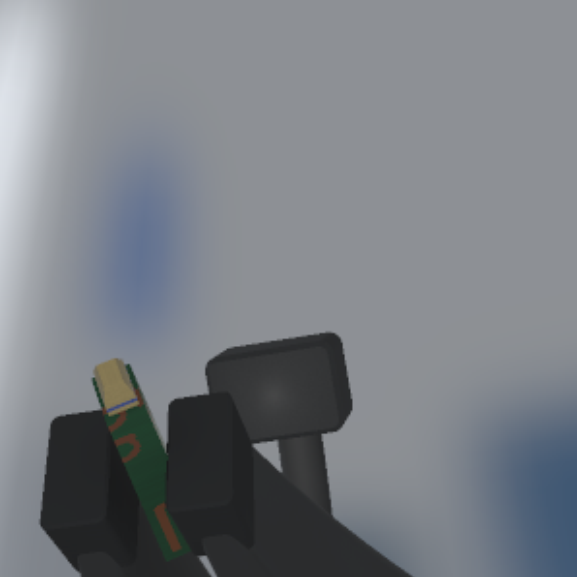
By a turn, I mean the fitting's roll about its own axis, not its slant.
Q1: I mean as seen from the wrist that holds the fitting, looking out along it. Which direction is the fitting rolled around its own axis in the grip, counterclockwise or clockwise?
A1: clockwise
